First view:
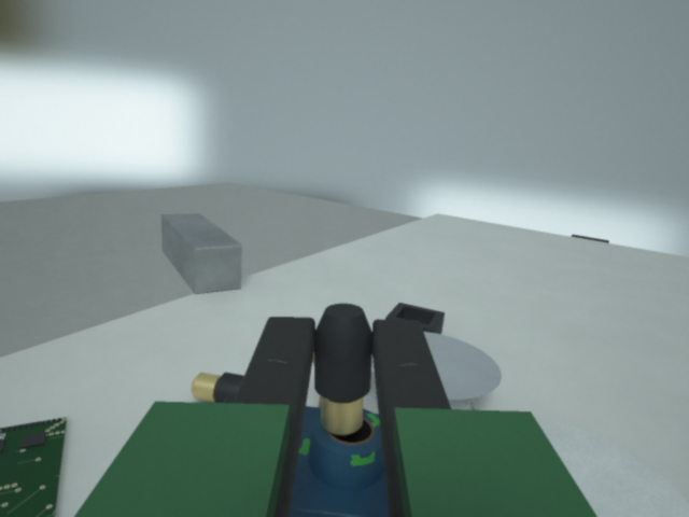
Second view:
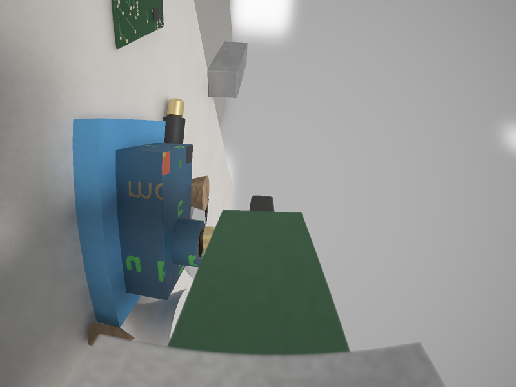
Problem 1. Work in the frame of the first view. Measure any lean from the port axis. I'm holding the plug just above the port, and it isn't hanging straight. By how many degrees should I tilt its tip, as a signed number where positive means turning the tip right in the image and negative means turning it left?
-3°

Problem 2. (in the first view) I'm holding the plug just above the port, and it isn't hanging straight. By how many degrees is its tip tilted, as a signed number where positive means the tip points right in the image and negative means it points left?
3°

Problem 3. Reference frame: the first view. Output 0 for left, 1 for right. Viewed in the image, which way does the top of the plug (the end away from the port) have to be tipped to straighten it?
1

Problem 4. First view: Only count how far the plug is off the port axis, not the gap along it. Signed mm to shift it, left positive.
-2.6 mm

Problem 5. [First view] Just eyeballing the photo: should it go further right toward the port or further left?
It should go further right.

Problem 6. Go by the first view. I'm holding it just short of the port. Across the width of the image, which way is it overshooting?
To the left.
